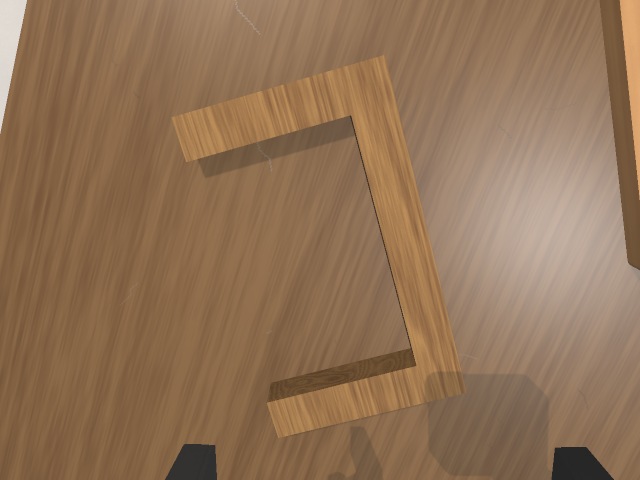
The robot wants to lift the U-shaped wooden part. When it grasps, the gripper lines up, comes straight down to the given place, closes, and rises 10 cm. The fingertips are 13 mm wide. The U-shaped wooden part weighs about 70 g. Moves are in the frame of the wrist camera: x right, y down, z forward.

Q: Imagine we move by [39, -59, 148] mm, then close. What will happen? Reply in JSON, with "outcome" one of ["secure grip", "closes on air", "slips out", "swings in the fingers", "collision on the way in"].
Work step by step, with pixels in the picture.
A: Open fingertips: [362, 207] and [501, 207]
Their height above the table: 8 mm
Way in: clear.
The fingers overlap it by 12 mm from their tips.
Width at the pads: 20 mm
Once gripped, the pads press on it about 5° from head-on.
Weight: about 70 g
Center of mass: [357, 248], 26 mm horizontally from the middle of where it's gripped
The pads can hold that.
Answer: {"outcome": "secure grip"}
